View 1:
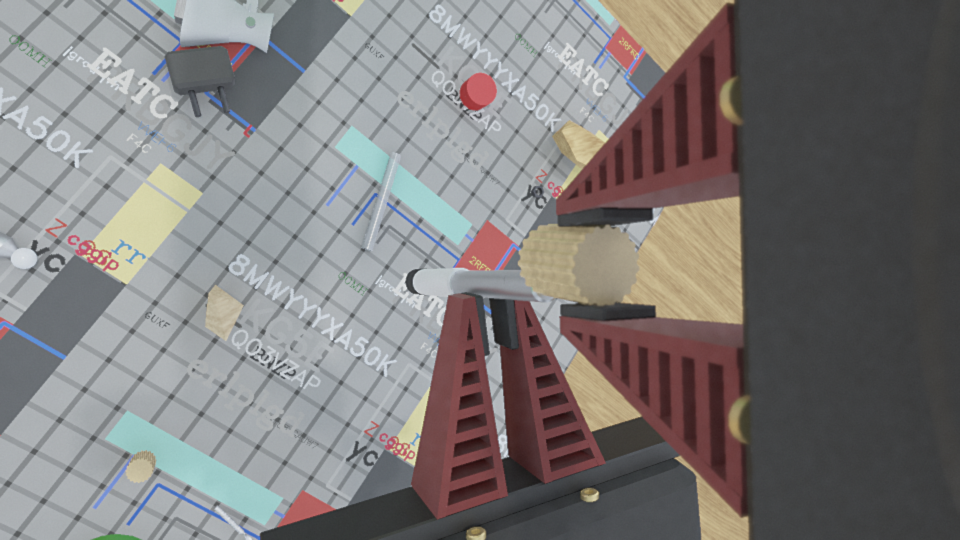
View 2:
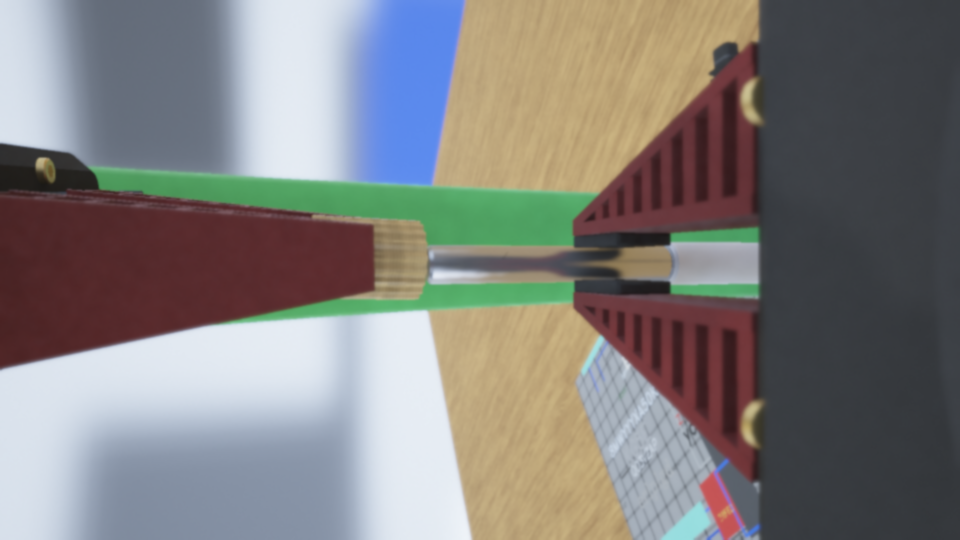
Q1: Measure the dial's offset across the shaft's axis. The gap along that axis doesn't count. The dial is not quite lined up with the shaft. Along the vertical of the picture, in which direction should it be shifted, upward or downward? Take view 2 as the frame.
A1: Downward

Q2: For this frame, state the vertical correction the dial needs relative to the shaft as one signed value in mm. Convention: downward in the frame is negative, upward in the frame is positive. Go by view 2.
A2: -0.9 mm

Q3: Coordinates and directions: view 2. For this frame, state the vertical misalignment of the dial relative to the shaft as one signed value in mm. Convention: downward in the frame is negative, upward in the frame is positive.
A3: +0.9 mm

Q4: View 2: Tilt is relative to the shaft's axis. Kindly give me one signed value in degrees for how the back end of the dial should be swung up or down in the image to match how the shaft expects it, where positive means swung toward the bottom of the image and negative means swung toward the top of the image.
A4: +2°

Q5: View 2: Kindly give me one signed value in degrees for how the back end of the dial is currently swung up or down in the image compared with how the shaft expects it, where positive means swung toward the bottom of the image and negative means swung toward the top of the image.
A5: -2°

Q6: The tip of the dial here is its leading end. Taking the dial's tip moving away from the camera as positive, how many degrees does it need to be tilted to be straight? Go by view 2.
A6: -5°

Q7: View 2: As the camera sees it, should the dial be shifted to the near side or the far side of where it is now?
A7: the near side

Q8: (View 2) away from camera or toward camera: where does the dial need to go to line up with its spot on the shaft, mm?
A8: toward camera, 5.7 mm

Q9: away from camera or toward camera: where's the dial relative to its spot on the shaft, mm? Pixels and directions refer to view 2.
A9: away from camera, 5.7 mm
